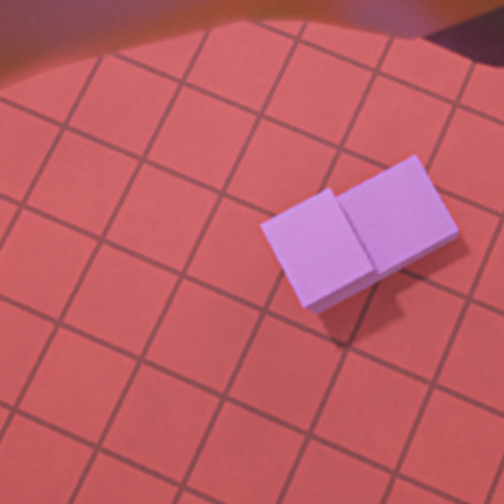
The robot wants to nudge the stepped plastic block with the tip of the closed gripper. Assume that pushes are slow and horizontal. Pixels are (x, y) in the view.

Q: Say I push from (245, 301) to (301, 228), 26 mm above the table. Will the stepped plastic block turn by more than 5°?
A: Yes

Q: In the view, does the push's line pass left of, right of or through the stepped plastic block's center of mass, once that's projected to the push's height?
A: Left of it

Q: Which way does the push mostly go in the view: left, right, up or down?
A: up
